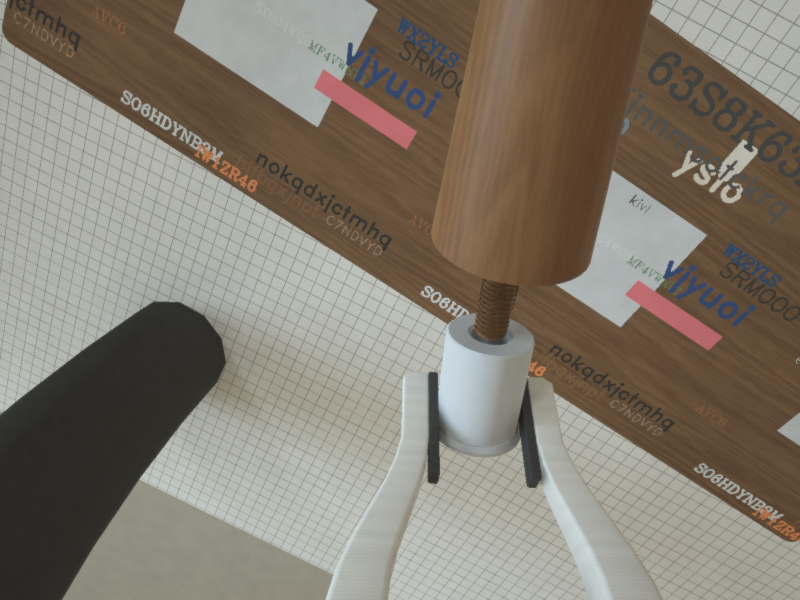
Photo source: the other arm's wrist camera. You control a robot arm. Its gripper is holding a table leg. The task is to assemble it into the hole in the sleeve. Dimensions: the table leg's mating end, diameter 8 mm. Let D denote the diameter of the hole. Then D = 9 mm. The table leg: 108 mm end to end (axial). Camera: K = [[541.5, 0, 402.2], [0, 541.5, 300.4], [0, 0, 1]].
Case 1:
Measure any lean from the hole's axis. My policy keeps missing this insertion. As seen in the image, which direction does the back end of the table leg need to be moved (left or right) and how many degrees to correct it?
Left, 2 degrees
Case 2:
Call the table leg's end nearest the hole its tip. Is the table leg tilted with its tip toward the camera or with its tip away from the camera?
It's tilted 10° with its tip away from the camera.
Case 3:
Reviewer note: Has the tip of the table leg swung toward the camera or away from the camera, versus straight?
The tip has swung 10° away from the camera.
